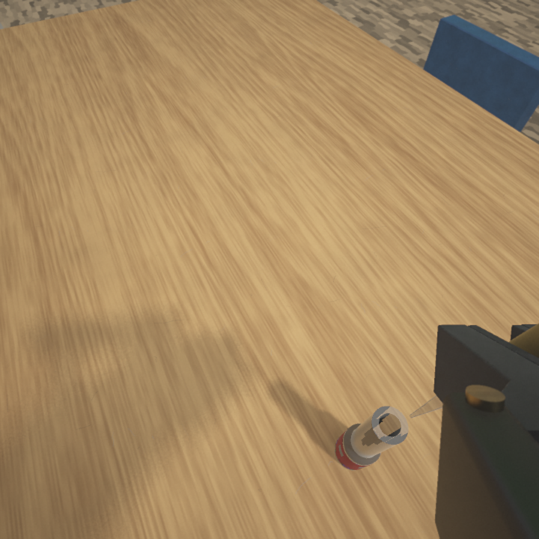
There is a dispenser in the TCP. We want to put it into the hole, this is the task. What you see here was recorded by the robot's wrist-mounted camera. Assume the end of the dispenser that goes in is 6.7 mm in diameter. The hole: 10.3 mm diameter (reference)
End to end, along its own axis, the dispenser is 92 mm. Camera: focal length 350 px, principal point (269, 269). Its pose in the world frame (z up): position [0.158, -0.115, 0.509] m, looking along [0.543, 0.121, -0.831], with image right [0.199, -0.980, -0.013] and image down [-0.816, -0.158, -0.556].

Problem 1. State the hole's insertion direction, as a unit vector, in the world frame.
[0.00, 0.00, -1.00]

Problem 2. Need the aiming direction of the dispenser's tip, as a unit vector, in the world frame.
[0.04, 0.00, -1.00]

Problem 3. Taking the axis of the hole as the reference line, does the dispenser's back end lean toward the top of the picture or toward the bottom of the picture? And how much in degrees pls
down, 2.2°

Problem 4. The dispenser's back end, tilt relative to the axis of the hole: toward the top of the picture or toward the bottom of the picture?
down

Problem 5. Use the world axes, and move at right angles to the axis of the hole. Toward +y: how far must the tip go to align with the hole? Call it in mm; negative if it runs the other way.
1

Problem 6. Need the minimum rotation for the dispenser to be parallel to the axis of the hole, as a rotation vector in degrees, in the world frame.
[0, 2, 0]

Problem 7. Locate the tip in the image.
(411, 416)

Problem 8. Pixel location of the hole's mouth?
(389, 424)

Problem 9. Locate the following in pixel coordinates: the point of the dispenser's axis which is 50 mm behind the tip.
(467, 387)

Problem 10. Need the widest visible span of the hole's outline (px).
25 px

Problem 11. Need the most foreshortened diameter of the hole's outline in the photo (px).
20 px

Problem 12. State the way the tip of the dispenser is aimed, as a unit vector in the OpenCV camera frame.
[0.02, 0.52, 0.85]

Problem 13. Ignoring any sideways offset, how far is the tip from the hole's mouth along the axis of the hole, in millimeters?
27 mm

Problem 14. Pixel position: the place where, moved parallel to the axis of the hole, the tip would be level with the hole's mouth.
(392, 428)
